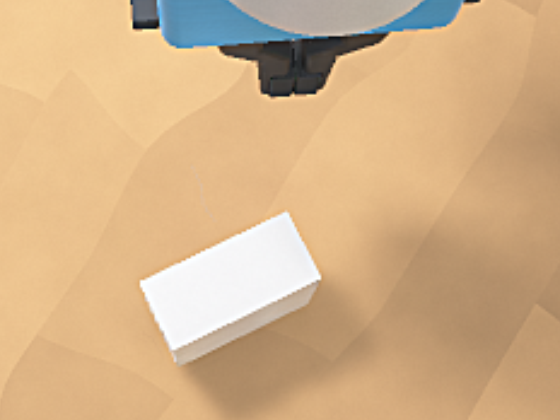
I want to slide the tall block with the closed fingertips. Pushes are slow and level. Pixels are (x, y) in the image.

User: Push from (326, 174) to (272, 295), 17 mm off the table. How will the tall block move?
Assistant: It slides, and turns clockwise by about 25° (seen from above).
